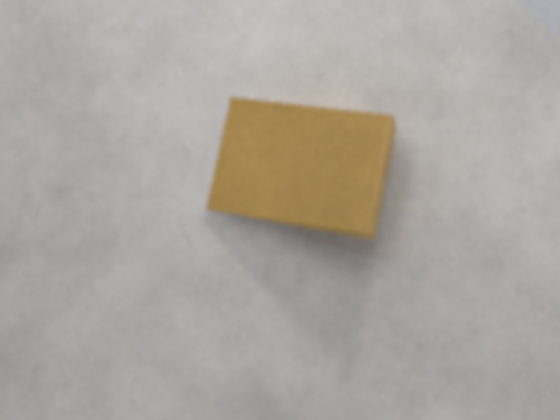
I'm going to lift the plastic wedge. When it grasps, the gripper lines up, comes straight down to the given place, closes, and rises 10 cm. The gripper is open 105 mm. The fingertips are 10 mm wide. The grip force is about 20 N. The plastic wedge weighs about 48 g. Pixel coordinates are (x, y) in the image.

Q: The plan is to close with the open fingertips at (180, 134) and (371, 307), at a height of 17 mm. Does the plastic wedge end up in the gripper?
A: No
